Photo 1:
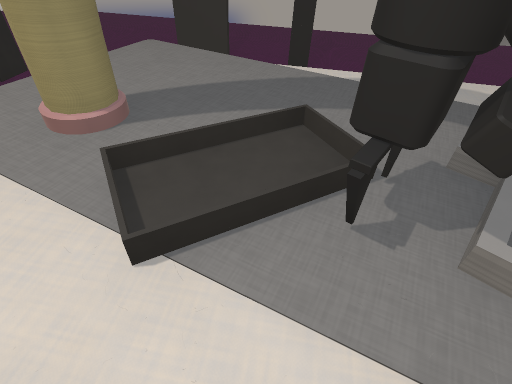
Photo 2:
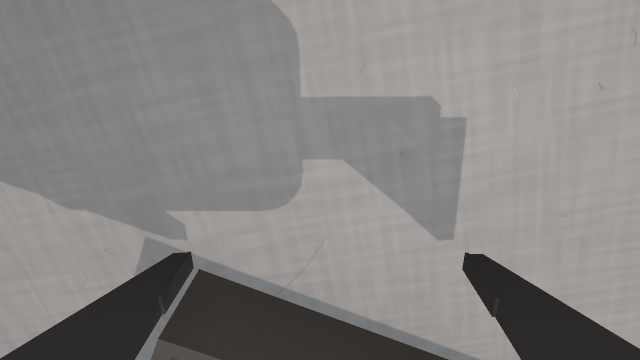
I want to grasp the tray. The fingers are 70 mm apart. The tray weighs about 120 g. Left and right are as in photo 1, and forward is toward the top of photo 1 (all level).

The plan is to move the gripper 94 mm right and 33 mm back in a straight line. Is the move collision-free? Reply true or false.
false
